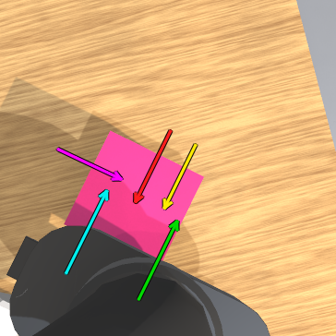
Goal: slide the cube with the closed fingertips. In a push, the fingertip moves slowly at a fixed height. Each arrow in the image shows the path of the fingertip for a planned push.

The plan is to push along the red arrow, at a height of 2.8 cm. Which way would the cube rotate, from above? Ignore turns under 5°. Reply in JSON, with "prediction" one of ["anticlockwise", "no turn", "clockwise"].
{"prediction": "no turn"}
